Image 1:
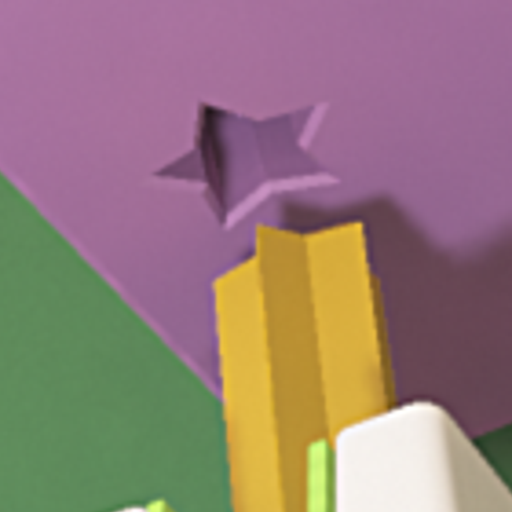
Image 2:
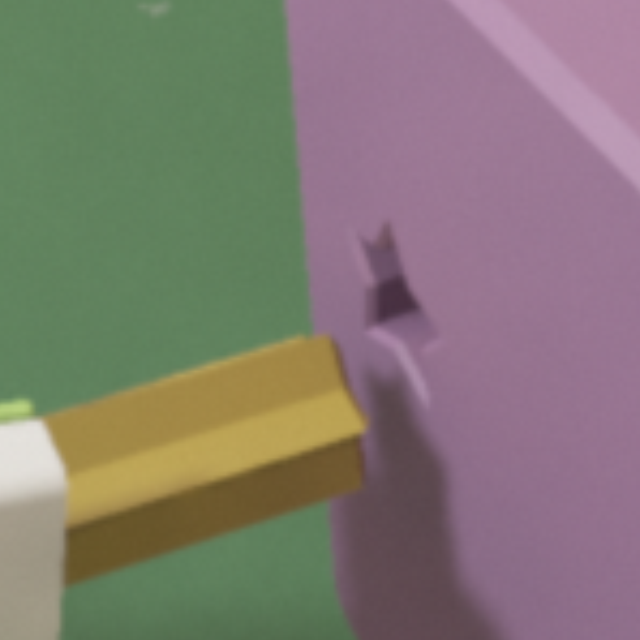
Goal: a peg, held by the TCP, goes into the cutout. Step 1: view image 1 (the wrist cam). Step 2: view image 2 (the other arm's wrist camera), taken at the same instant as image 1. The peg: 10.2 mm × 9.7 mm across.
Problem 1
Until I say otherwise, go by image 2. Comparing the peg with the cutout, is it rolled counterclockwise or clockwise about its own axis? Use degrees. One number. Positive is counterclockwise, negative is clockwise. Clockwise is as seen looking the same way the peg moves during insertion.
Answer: +7
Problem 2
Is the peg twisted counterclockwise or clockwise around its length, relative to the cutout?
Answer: counterclockwise
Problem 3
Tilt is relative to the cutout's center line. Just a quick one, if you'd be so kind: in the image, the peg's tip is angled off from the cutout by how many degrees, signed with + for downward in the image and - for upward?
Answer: +4°
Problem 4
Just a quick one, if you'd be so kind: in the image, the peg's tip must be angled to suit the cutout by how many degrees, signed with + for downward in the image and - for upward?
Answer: -4°
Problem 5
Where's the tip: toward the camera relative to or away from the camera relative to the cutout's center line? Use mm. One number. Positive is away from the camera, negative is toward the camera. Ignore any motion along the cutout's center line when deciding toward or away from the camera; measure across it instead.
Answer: +4
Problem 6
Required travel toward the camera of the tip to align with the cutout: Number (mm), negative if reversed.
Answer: +4
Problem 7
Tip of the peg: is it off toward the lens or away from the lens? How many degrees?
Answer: Toward the lens, 4°
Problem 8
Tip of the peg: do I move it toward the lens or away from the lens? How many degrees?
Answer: Away from the lens, 4°
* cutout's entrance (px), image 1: (246, 161)
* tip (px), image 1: (299, 255)
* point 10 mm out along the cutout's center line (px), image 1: (277, 296)
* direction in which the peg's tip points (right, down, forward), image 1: [-0.11, -0.77, 0.63]
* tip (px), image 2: (346, 400)
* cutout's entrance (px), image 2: (392, 304)
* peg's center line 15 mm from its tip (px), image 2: (108, 476)
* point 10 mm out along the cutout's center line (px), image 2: (240, 365)
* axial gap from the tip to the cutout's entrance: 3 mm
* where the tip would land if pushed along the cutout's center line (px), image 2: (397, 379)
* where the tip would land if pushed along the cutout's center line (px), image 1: (288, 210)
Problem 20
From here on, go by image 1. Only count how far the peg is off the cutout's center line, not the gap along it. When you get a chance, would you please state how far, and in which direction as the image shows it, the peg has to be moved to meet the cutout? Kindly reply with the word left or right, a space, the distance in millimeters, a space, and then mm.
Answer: left 2 mm
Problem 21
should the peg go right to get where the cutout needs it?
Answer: no
